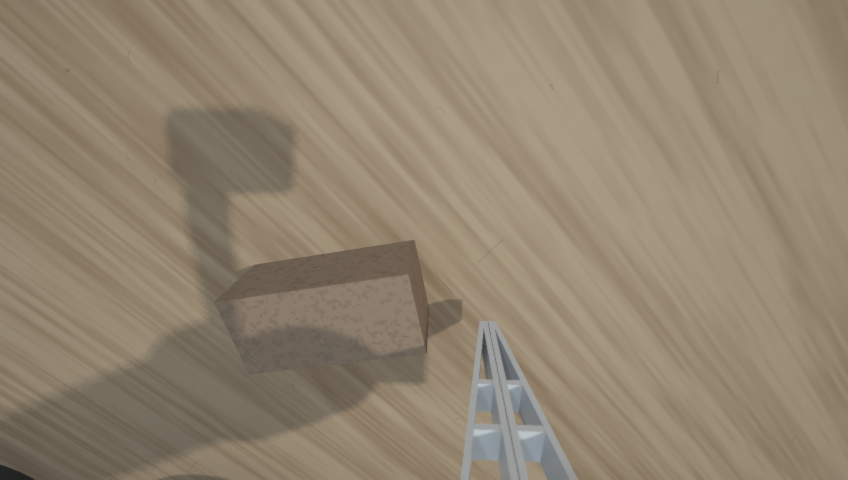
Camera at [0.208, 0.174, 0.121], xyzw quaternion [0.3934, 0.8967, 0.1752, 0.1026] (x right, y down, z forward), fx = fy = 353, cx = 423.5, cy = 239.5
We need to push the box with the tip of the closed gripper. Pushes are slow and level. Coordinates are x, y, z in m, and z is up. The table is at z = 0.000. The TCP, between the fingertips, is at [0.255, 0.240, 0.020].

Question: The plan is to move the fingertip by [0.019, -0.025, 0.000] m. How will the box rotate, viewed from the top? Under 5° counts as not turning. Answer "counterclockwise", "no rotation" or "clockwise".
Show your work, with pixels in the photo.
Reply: The push goes from [486, 332] to [396, 324].
In the photo, it goes mostly left.
The center of mass is at [333, 305]. Projected to the push's height, it's at [328, 316].
The push's line passes through the center of mass.
Pushing left, through the center of mass, slides it with almost no turn.
Answer: no rotation

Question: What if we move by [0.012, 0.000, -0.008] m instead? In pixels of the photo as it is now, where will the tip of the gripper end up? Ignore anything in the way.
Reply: [461, 337]

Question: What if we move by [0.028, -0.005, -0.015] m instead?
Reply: [423, 342]

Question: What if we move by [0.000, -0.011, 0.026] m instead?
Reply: [468, 369]
